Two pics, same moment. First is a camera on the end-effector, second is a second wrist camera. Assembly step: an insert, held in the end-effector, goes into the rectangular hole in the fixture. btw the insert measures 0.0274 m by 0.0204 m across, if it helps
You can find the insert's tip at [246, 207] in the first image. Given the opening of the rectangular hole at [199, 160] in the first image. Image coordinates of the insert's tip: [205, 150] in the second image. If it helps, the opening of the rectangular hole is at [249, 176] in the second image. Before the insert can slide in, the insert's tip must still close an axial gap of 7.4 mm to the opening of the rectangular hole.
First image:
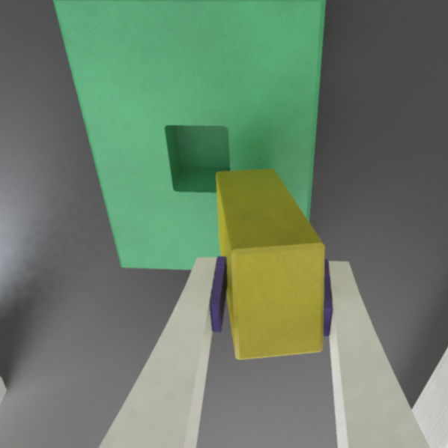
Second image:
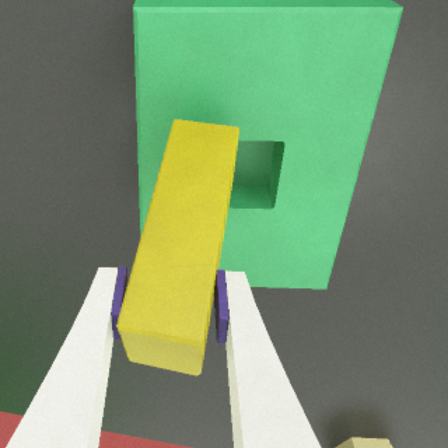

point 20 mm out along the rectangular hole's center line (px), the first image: [190, 196]
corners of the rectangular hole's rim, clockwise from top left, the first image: [163, 124], [228, 126], [231, 193], [173, 191]
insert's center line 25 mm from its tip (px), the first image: [255, 233]
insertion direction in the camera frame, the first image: [0.05, -0.61, 0.79]
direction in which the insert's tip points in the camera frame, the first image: [-0.12, -0.27, 0.95]
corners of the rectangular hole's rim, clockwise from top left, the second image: [222, 140], [285, 141], [274, 209], [216, 207]
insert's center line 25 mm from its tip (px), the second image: [191, 213]
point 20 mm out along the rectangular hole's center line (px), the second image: [256, 208]
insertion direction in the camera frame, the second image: [0.05, -0.56, 0.83]
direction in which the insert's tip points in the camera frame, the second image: [0.22, -0.81, 0.55]
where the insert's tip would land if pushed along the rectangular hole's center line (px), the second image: [204, 139]
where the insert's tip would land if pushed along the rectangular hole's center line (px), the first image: [247, 193]
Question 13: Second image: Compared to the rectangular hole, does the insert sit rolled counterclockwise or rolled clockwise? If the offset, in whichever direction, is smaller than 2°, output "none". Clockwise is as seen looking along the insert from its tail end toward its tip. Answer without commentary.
none
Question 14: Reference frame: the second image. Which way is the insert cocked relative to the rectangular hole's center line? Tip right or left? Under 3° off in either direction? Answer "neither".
right
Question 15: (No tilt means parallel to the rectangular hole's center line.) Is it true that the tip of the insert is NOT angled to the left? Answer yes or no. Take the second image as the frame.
yes
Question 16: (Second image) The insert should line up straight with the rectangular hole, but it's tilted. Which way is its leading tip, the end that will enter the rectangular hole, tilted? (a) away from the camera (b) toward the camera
b
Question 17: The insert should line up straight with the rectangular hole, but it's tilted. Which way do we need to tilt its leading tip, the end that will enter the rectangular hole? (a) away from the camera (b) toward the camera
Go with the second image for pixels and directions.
a
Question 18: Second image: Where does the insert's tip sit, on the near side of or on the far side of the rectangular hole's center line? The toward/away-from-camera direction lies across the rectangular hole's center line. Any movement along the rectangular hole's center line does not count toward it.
near side
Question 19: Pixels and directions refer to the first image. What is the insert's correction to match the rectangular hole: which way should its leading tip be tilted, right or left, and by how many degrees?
Right, 6 degrees
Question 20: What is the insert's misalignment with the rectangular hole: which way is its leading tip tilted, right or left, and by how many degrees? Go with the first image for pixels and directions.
Left, 6 degrees
